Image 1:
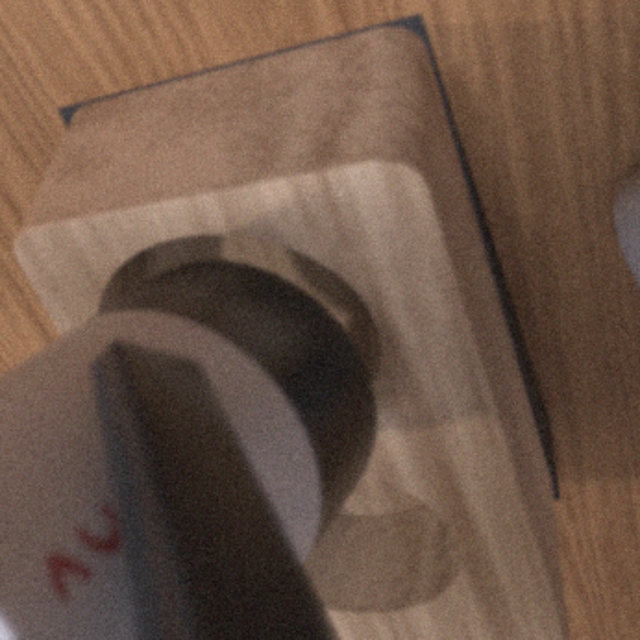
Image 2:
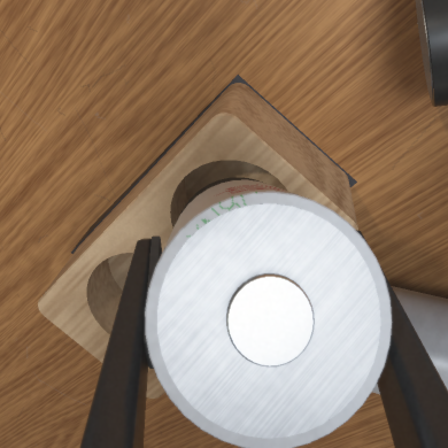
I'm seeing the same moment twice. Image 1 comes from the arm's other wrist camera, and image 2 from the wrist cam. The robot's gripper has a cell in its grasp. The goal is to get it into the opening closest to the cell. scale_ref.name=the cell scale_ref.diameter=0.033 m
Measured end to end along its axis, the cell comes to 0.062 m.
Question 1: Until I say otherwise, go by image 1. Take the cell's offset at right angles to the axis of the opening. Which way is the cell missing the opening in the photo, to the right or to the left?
It's missing it to the right.

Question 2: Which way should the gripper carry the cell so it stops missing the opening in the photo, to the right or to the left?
It should carry it to the left.

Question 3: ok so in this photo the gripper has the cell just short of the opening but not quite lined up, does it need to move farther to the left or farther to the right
farther to the left

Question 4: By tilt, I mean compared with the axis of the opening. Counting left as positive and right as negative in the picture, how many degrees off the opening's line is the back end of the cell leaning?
19°

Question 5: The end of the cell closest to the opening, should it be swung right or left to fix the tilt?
It should be swung left.

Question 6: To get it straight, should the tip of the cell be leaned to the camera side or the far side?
Lean it 20° to the camera side.

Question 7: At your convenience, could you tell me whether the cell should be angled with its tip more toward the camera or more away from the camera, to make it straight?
Toward

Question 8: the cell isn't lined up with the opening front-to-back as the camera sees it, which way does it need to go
back, away from the camera
